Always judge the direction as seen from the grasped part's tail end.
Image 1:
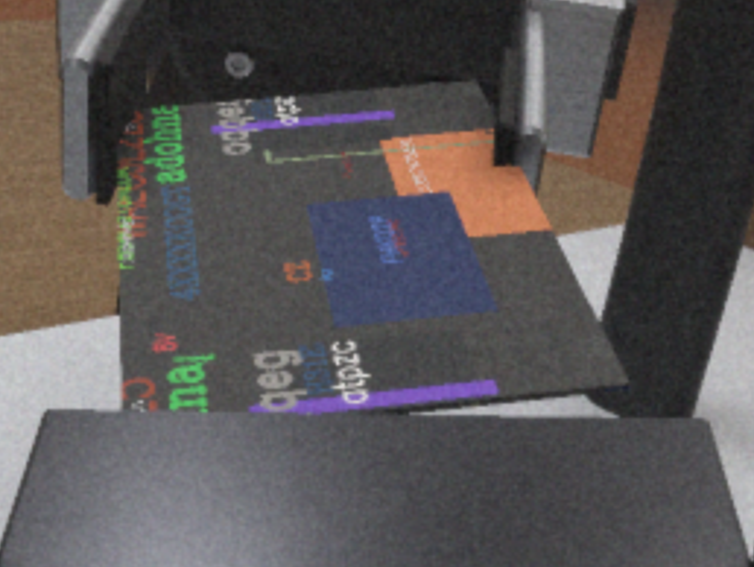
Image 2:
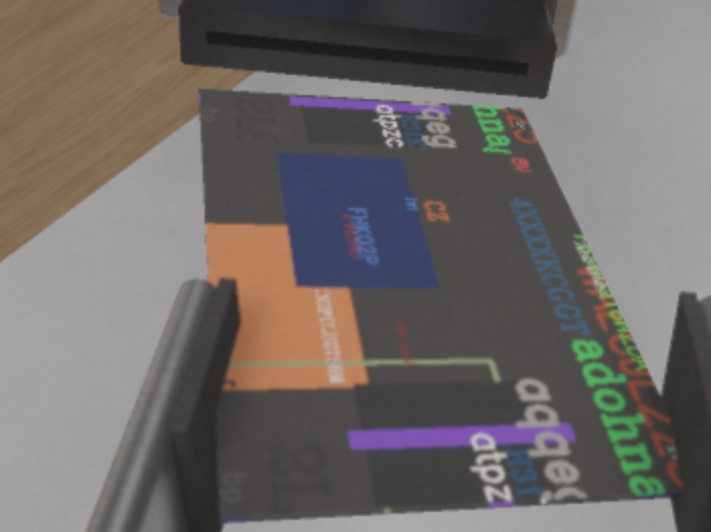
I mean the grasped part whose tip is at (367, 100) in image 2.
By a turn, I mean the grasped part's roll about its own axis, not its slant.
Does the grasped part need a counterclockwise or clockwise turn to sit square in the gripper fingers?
Counterclockwise
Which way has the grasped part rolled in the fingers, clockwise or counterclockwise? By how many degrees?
Clockwise, 9.0°
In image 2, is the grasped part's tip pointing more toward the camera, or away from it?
Away
